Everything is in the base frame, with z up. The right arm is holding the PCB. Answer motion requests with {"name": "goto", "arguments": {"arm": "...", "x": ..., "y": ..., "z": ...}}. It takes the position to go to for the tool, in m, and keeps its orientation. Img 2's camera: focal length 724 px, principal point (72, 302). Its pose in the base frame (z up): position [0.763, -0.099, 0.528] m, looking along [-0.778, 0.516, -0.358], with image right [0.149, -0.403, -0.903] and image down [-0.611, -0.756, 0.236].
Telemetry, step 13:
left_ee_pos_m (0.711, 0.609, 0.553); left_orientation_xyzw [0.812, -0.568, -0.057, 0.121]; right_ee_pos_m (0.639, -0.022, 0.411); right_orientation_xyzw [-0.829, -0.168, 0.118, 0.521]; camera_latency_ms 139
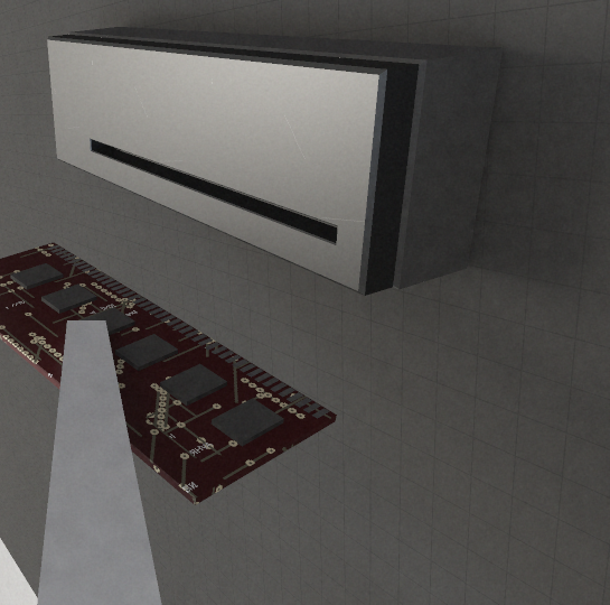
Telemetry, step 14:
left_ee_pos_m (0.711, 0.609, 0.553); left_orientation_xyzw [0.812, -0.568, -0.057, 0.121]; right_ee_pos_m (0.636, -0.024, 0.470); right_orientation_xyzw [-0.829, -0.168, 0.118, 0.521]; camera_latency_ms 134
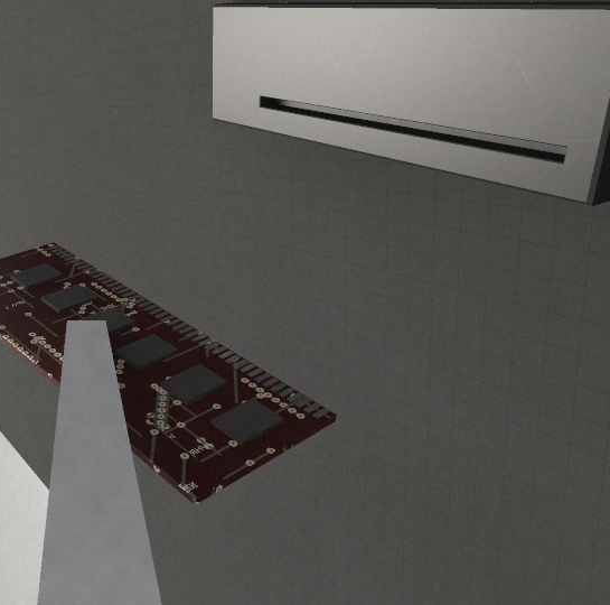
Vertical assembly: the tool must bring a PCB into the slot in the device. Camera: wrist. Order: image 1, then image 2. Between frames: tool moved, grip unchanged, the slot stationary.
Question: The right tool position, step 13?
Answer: (0.639, -0.022, 0.411)
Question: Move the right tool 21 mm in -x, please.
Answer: {"name": "goto", "arguments": {"arm": "right", "x": 0.615, "y": -0.024, "z": 0.470}}
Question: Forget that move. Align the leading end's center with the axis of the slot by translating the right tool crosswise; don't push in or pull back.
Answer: {"name": "goto", "arguments": {"arm": "right", "x": 0.661, "y": -0.002, "z": 0.470}}
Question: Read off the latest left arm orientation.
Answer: [0.812, -0.568, -0.057, 0.121]
